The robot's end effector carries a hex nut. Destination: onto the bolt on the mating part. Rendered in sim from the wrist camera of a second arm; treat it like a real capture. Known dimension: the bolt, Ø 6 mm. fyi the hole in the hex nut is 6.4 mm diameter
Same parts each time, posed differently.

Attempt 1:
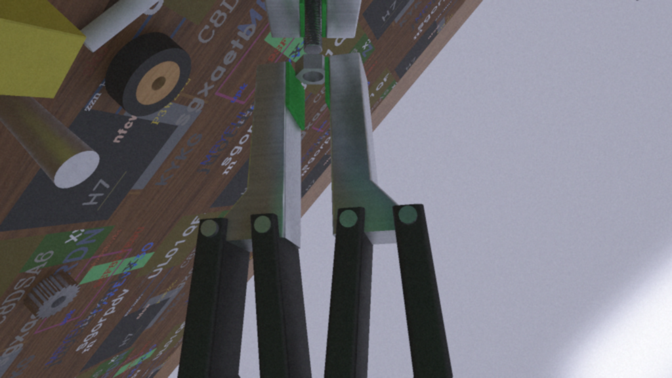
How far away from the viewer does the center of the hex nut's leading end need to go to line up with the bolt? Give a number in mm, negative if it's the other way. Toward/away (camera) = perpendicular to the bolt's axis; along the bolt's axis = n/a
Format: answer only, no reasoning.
0.0
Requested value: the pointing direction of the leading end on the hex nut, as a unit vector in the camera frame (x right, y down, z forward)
[-0.02, -0.96, 0.29]
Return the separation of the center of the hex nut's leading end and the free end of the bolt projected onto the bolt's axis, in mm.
4.2 mm

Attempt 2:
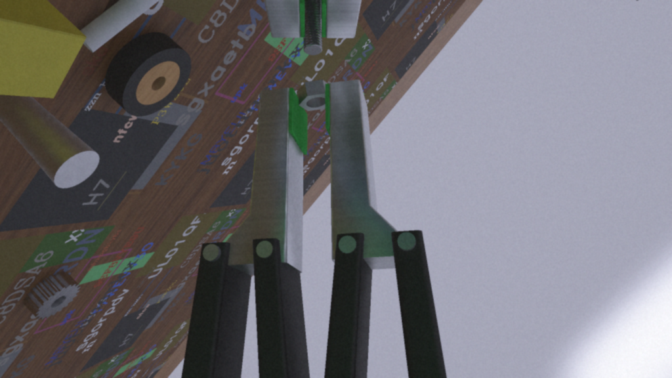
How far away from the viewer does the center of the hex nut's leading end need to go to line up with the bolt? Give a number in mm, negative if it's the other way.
-4.5
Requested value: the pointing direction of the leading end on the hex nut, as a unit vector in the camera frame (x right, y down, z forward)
[-0.19, -0.93, 0.31]
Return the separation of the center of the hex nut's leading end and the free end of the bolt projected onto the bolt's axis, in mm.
10.8 mm

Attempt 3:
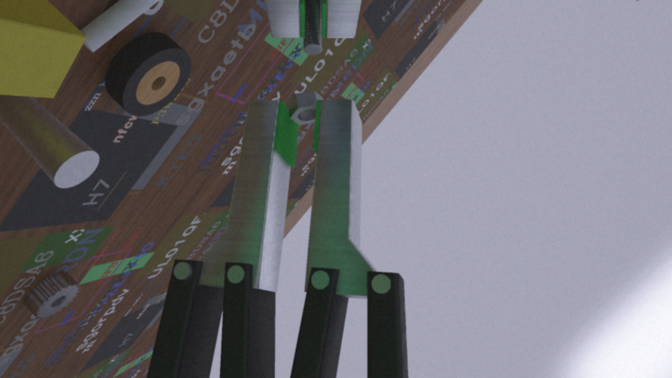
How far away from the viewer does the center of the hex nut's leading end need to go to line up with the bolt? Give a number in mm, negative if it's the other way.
1.3
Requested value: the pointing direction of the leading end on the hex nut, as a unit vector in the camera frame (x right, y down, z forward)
[-0.21, -0.90, 0.37]
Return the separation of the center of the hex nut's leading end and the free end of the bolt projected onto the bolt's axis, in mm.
18.1 mm

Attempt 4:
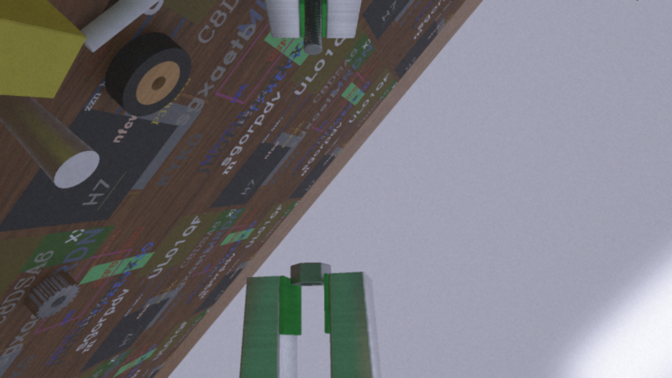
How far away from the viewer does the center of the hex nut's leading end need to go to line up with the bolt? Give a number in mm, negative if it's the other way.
-0.2
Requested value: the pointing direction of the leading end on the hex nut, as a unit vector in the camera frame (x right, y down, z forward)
[-0.02, -0.96, 0.29]
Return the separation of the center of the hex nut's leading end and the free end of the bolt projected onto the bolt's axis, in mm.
66.9 mm

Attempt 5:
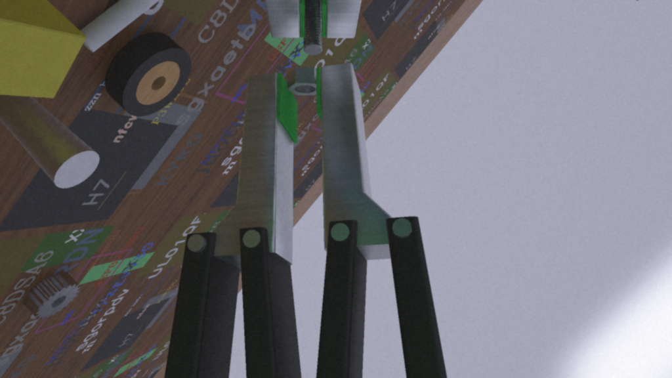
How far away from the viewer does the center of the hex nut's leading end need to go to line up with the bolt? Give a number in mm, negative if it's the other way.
2.0
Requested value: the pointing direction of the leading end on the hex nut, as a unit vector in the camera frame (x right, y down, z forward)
[-0.01, -0.98, 0.18]
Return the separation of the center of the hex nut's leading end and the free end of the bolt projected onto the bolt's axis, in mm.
9.3 mm

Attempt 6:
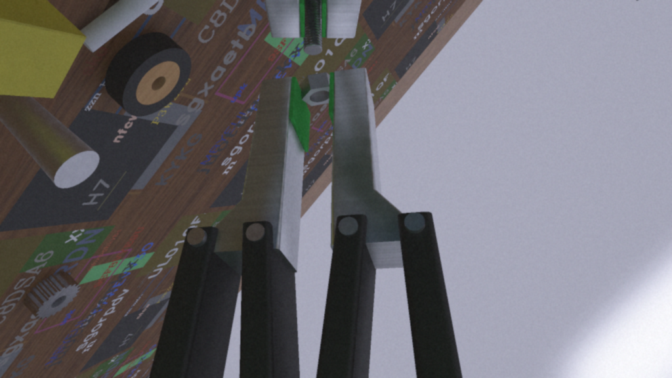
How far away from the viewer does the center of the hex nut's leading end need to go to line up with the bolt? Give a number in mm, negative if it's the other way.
2.4
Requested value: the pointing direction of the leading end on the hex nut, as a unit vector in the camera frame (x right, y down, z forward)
[-0.20, -0.92, 0.32]
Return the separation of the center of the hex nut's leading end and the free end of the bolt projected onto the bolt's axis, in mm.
12.4 mm
